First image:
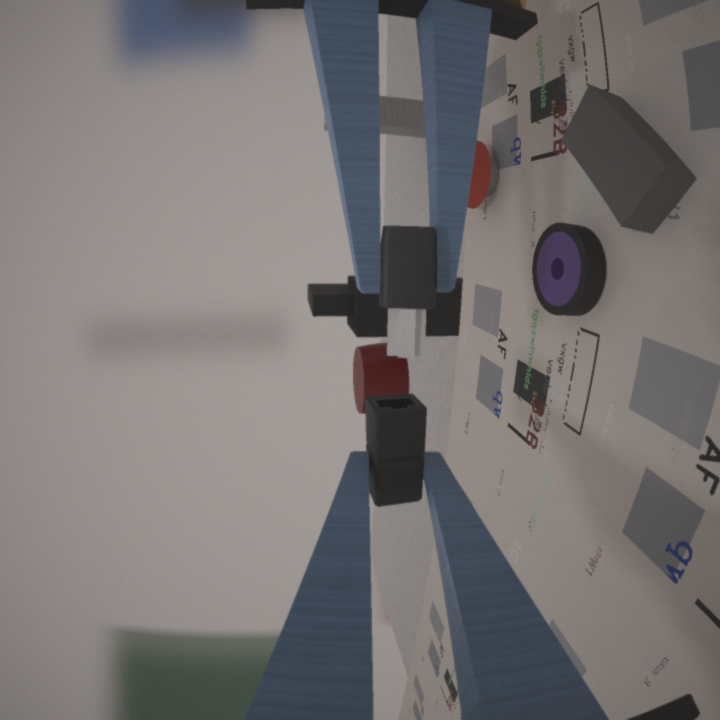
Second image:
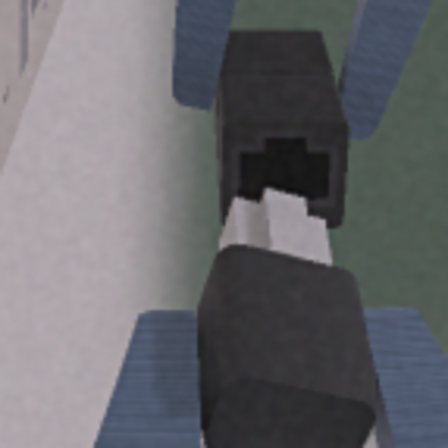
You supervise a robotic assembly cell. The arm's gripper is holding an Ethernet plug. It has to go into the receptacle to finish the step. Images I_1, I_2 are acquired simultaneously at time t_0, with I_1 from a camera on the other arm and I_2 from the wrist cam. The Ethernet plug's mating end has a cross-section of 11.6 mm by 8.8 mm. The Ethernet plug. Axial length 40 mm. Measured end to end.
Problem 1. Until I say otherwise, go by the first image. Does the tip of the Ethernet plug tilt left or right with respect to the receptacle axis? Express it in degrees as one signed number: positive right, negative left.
-1.0

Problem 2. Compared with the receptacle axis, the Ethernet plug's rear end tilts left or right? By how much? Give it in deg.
1.0° right

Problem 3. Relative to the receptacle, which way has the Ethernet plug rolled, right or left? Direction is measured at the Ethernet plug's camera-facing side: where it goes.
left

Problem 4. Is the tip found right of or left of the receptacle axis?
right

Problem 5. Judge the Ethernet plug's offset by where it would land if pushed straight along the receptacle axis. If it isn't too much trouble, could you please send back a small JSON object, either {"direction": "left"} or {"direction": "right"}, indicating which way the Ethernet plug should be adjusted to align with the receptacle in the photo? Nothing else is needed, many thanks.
{"direction": "left"}

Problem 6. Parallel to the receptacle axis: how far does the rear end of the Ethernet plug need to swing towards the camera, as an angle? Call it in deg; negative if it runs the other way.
0.4

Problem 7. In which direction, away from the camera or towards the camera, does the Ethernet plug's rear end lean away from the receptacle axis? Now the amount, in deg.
0.4° away
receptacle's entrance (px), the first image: (395, 402)
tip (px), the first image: (405, 354)
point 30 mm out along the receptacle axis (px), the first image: (396, 310)
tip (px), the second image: (271, 230)
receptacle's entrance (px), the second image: (284, 176)
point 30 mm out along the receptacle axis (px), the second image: (303, 296)
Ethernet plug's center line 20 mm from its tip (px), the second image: (279, 320)
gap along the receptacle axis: 16 mm
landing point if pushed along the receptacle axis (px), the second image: (263, 170)
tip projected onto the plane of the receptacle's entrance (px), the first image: (404, 402)
